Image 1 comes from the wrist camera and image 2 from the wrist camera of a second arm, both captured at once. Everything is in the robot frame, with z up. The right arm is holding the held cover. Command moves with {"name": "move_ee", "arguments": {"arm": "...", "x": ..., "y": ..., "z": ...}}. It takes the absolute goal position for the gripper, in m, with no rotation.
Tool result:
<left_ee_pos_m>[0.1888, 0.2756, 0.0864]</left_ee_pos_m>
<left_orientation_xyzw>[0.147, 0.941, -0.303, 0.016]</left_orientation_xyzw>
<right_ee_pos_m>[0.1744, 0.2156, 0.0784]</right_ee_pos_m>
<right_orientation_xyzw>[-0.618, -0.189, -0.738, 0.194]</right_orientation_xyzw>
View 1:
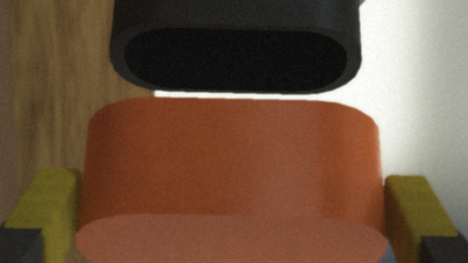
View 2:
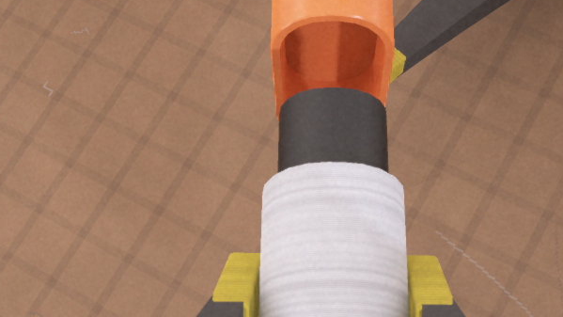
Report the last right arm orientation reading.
[-0.618, -0.189, -0.738, 0.194]
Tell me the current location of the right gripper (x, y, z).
[0.1744, 0.2156, 0.0784]
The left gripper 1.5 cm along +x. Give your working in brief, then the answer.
Now at [0.1888, 0.2756, 0.0864]
Move by [0.0150, 0.0000, 0.0000]
x: 0.1888 + 0.0150 = 0.2038
y: 0.2756 + 0.0000 = 0.2756
z: 0.0864 + 0.0000 = 0.0864
Answer: {"name": "move_ee", "arguments": {"arm": "left", "x": 0.2038, "y": 0.2756, "z": 0.0864}}
